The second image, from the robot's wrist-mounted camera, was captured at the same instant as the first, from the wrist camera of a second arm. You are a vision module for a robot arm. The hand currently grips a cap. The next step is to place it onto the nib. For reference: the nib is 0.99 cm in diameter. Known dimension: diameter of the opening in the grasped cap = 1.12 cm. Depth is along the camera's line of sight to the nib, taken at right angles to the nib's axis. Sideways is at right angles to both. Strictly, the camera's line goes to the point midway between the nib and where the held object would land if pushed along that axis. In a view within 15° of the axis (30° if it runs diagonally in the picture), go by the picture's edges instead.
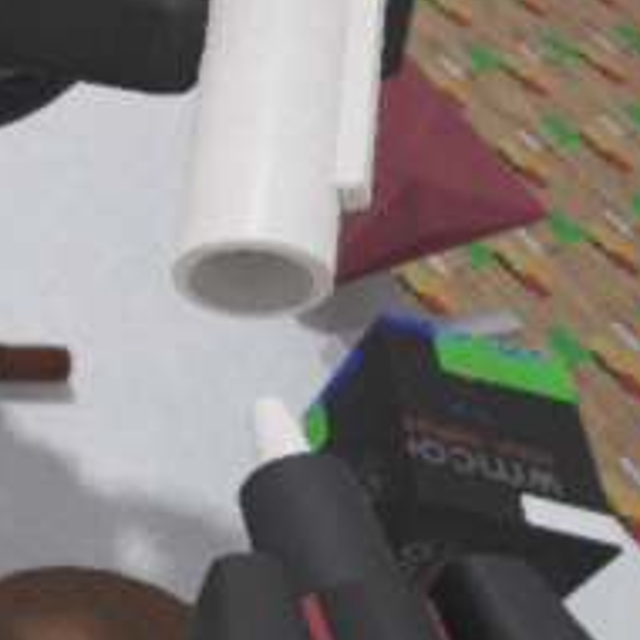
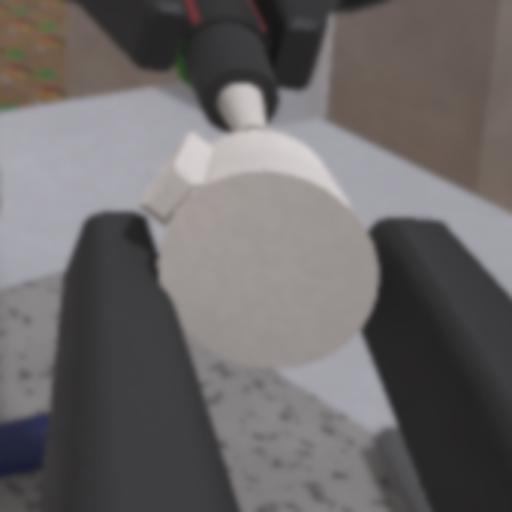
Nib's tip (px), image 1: (266, 410)
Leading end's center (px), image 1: (249, 282)
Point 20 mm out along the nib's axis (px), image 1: (212, 261)
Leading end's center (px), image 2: (257, 197)
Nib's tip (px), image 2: (252, 135)
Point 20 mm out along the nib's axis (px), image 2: (287, 227)
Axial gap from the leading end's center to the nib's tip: 16.1 mm
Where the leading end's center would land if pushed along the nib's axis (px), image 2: (232, 127)
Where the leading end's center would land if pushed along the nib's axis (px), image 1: (297, 405)

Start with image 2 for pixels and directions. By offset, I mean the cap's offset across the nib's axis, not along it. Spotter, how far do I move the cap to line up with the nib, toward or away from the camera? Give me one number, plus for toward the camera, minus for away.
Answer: -1.8 mm

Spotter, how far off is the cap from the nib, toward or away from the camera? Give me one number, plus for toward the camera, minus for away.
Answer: +1.8 mm

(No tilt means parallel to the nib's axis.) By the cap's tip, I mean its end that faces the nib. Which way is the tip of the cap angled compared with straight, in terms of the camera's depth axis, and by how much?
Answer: Away from the camera, 25°
